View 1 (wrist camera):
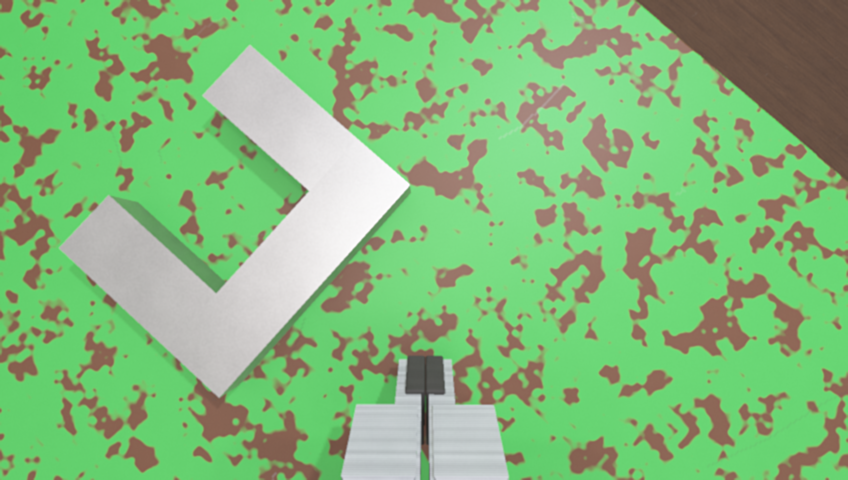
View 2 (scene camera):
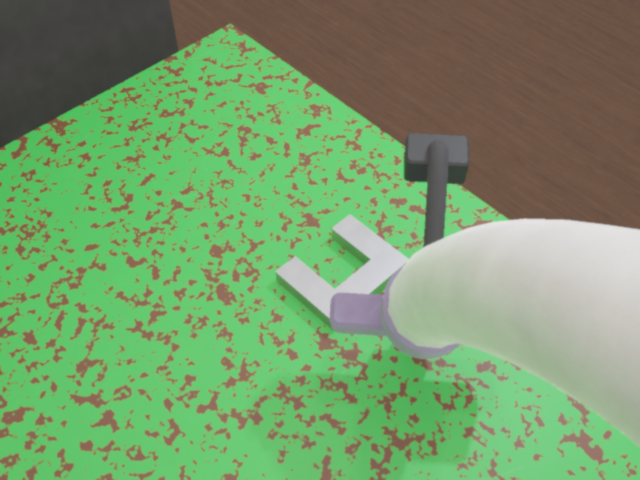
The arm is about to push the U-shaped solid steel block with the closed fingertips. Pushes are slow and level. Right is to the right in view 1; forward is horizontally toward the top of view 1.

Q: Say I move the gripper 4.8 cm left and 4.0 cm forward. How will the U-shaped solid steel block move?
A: It slides along with almost no turn.

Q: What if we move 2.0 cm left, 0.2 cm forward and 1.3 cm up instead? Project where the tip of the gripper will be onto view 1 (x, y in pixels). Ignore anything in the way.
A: (363, 383)

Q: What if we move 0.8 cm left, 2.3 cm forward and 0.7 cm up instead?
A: (402, 316)
